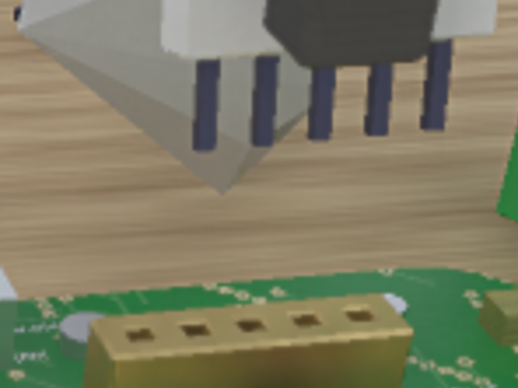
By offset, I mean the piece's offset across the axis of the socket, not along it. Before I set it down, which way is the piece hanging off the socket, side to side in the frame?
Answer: Right

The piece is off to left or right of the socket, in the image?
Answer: Right

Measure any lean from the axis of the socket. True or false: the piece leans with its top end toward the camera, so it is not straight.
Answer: False

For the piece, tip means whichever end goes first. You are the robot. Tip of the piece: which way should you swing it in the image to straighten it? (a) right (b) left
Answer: b

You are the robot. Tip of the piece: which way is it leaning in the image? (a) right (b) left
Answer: a

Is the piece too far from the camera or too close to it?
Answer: Too far from the camera, by 5.1 mm.

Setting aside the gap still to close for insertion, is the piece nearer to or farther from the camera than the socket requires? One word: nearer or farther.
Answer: farther
